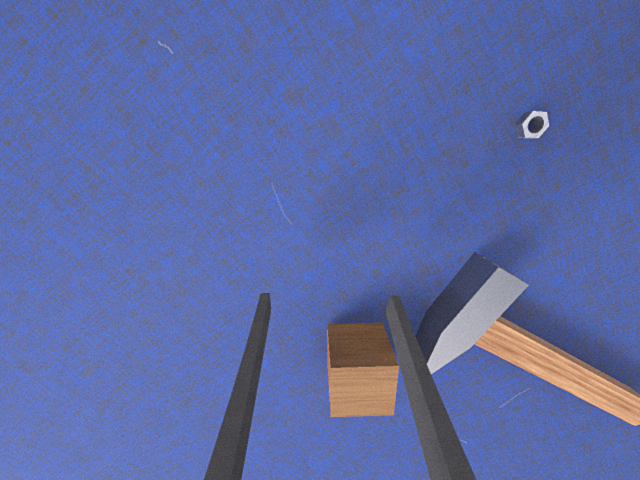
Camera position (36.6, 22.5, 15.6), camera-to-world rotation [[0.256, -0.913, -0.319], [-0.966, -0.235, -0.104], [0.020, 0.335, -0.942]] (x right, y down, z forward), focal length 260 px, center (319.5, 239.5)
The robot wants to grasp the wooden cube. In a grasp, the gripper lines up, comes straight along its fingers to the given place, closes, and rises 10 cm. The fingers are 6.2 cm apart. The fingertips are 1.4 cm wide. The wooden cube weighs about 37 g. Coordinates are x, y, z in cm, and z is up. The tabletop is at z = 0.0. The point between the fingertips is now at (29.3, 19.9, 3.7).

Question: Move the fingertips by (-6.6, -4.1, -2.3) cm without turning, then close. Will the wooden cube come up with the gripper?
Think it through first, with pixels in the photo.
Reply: Open fingertips: (314, 373) and (401, 374)
Their height above the table: 1.5 cm
Way in: clear.
The fingers overlap it by 2.6 cm from their tips.
Width at the pads: 3.9 cm
Once gripped, the pads press on it head-on.
Weight: about 37 g
Center of mass: (358, 366)
The pads can hold that.
Answer: Yes.
